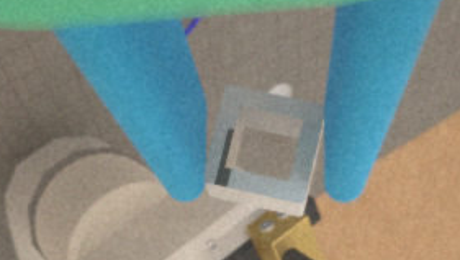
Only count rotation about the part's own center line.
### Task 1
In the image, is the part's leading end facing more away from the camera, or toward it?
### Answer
Away
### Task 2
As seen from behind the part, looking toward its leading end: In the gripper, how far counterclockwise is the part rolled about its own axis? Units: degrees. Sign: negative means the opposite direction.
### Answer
-13
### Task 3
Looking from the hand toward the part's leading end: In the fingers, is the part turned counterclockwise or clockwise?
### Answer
Clockwise
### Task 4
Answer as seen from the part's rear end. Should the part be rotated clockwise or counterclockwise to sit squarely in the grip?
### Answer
Counterclockwise
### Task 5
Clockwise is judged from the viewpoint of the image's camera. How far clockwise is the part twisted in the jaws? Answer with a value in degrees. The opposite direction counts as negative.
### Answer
13
